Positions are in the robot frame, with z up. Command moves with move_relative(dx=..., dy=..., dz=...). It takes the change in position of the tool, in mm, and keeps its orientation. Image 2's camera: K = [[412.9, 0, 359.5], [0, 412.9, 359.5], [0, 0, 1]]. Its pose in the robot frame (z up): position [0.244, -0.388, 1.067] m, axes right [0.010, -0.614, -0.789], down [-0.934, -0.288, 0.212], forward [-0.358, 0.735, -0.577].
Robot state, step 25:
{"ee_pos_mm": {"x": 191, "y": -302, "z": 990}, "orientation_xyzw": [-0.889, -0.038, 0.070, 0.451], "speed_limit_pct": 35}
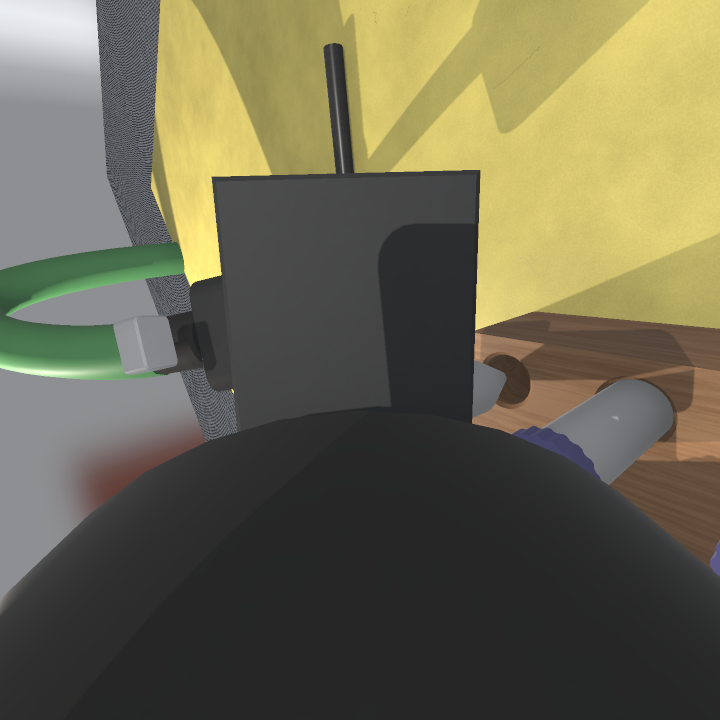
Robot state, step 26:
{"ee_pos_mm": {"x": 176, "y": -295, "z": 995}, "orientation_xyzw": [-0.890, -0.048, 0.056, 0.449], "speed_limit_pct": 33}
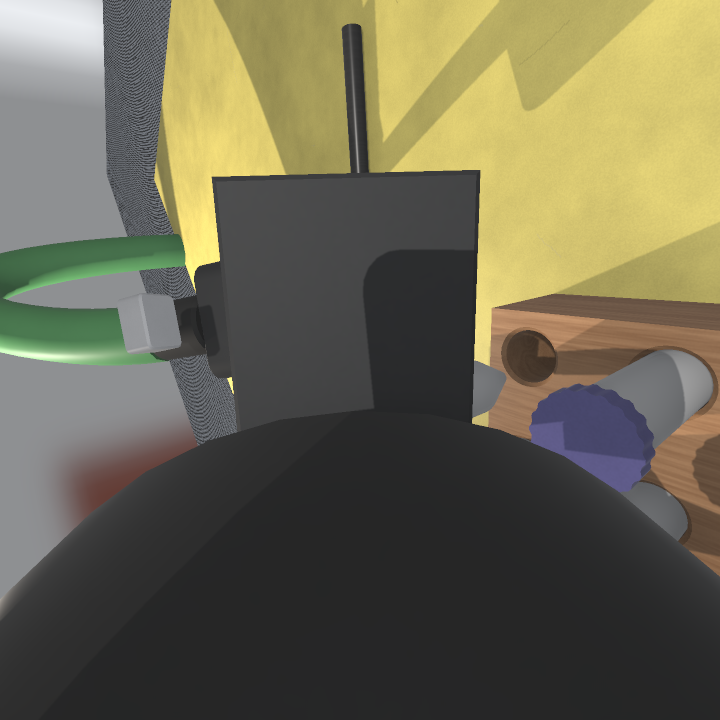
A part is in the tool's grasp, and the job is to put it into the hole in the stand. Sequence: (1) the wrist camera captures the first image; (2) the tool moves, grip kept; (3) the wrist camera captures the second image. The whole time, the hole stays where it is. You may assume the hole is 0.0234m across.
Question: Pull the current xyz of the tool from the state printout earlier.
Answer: {"x": 176, "y": -295, "z": 995}
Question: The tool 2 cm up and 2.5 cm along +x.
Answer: move_relative(dx=25, dy=0, dz=20)
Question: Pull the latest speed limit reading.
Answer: 33%
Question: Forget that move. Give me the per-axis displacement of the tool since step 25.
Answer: {"x": -15, "y": 7, "z": 5}
